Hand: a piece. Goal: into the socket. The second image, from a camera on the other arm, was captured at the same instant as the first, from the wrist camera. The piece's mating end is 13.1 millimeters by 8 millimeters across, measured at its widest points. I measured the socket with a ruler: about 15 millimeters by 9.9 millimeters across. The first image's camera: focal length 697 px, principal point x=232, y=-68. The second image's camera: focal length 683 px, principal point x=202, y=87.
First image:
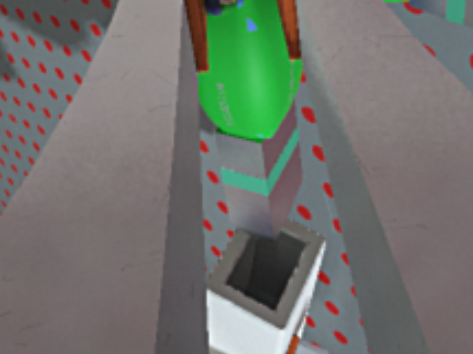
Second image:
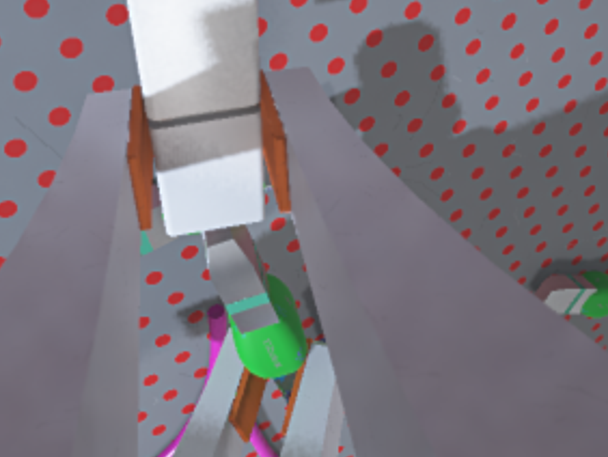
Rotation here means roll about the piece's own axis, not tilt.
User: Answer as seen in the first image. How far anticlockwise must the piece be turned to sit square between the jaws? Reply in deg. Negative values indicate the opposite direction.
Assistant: +30
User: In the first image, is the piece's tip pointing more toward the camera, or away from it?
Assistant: away
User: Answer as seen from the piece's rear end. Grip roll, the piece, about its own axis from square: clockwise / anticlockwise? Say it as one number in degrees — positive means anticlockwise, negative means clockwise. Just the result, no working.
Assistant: -30
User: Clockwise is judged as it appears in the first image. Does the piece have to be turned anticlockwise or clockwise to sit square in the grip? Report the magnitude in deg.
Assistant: 30 degrees anticlockwise
